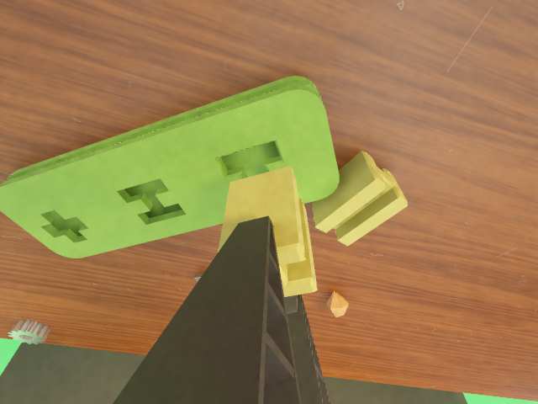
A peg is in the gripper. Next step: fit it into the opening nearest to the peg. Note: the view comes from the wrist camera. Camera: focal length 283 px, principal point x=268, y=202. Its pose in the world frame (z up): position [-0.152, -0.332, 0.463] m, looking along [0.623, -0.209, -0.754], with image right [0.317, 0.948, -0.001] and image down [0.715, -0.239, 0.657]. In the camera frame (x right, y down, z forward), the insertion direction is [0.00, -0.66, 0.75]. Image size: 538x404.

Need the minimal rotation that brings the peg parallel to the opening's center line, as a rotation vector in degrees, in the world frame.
[0, 0, 0]

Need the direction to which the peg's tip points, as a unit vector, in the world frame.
[0.00, 0.00, -1.00]

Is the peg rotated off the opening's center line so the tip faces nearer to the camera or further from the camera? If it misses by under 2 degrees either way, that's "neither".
neither

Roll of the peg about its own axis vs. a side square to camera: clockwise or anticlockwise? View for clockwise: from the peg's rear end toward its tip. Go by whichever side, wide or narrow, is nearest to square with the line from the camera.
anticlockwise

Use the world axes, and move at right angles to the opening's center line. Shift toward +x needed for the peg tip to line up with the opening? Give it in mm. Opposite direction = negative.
1.1

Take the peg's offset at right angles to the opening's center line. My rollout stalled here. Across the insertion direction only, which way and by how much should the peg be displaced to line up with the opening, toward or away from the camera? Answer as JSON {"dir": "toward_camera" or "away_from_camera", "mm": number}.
{"dir": "away_from_camera", "mm": 3.7}

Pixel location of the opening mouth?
x=255, y=174

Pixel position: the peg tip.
x=269, y=195

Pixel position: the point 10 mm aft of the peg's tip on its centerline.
x=269, y=211

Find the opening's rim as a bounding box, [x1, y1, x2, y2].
[218, 143, 289, 200]

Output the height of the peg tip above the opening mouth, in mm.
20.5 mm

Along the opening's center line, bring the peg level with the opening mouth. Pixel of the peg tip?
x=269, y=168
